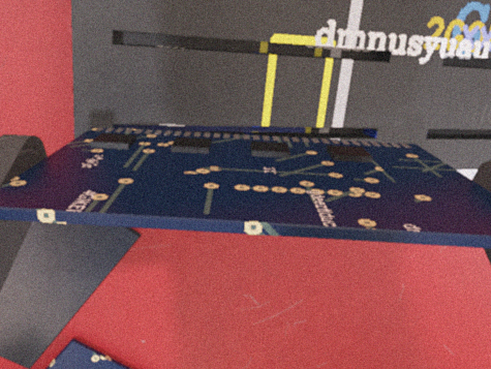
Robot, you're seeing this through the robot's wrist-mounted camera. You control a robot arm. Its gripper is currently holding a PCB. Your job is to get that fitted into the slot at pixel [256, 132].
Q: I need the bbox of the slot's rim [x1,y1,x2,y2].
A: [114, 124, 376, 138]
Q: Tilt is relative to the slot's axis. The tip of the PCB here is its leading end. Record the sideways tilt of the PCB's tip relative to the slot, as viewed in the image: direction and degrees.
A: Right, 19°
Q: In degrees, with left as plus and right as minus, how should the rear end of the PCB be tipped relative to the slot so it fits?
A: -19°
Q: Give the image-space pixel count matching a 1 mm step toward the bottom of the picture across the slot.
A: 4.1
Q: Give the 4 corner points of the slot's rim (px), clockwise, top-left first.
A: (114, 124), (376, 128), (374, 138), (114, 136)
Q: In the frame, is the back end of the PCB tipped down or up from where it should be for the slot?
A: up
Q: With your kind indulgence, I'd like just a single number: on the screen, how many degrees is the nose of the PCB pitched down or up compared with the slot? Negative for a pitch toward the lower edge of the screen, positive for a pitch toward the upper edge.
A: -2°
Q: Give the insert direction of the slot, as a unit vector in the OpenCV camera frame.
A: [-0.29, -0.32, 0.90]
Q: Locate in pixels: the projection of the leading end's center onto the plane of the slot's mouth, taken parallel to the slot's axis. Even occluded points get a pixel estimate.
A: (231, 124)
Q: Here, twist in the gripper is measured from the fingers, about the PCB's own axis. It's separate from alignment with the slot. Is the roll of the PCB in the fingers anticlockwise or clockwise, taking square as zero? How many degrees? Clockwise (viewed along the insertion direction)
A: 0 degrees
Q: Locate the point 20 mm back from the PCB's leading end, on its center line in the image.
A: (255, 165)
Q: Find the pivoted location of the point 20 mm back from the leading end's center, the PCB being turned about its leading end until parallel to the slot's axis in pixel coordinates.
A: (294, 167)
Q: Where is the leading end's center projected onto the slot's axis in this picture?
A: (280, 147)
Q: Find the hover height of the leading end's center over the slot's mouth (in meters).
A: 0.0142 m
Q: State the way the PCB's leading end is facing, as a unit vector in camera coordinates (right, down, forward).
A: [0.04, -0.31, 0.95]
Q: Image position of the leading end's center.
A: (252, 138)
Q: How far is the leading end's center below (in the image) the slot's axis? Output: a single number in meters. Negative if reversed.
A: -0.0023
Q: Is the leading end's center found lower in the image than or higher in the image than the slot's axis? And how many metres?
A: higher, 0.0023 m
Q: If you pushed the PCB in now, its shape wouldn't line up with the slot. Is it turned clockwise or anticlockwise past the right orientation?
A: It's turned anticlockwise past it.
